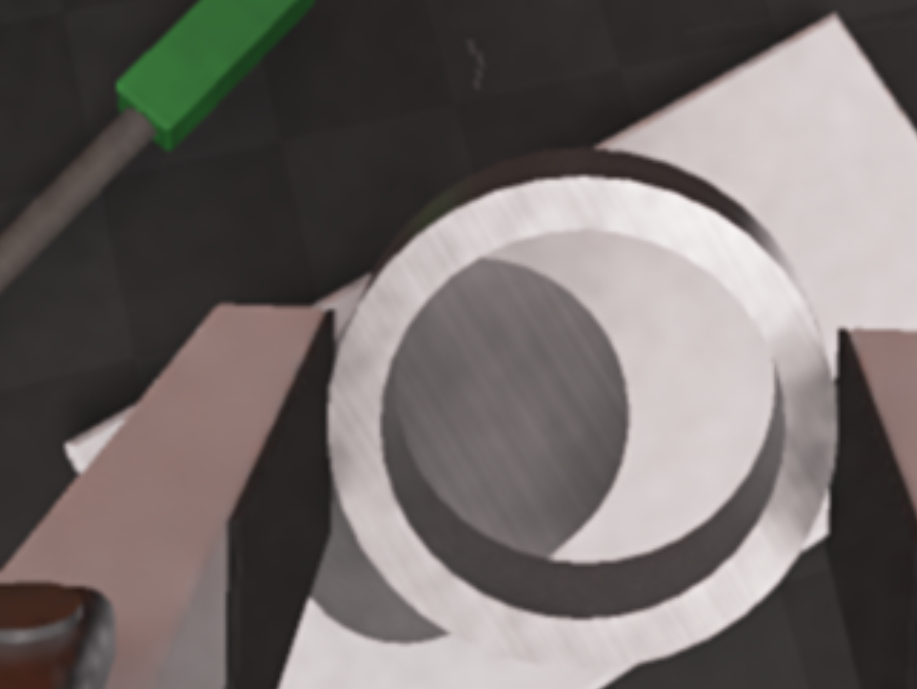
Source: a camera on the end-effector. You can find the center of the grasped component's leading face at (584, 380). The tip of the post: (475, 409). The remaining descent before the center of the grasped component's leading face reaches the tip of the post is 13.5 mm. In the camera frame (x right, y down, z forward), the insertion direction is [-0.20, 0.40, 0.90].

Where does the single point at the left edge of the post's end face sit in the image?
(317, 403)
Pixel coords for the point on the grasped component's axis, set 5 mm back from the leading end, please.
(583, 405)
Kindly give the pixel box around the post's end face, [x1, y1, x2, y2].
[318, 258, 629, 571]
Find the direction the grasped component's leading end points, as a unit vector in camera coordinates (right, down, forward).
[-0.01, -0.13, 0.99]
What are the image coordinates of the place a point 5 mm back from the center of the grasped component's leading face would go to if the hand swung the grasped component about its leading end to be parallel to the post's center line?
(597, 364)
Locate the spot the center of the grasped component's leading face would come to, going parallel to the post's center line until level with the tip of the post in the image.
(553, 418)
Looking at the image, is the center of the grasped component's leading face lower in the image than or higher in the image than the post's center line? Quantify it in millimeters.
0.4 mm lower
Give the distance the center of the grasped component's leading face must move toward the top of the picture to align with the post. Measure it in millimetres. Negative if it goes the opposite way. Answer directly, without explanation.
0.4
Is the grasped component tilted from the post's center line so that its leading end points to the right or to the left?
Right
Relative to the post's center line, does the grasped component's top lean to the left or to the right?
Left
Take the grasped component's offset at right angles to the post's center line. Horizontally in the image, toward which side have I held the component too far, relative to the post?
The right.
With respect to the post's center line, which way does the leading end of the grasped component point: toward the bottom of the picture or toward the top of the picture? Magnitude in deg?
31° up
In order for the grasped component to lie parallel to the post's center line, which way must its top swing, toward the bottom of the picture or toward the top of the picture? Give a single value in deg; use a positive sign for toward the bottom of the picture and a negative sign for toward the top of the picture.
-31
